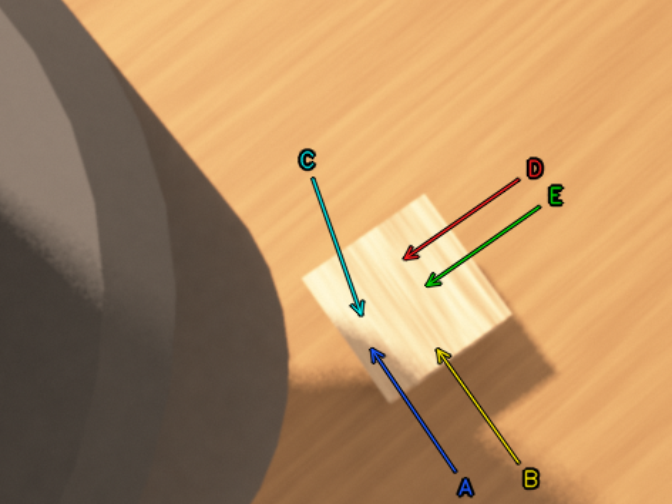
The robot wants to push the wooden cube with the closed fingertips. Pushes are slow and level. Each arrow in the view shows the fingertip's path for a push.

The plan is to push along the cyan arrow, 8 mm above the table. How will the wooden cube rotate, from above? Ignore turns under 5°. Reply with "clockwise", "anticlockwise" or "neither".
anticlockwise

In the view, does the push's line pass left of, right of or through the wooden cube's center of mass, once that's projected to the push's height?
Left of it

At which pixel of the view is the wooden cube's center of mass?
[406, 306]

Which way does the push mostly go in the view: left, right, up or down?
down
